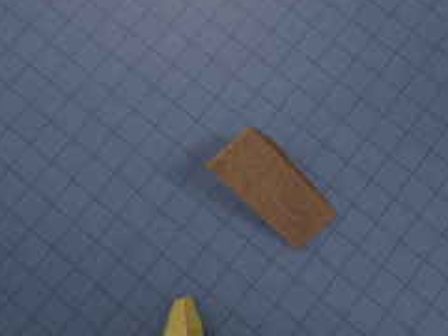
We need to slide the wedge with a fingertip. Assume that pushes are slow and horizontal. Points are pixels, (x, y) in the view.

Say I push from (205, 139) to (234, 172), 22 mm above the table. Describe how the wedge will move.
It slides, and turns counterclockwise by about 25° (seen from above).
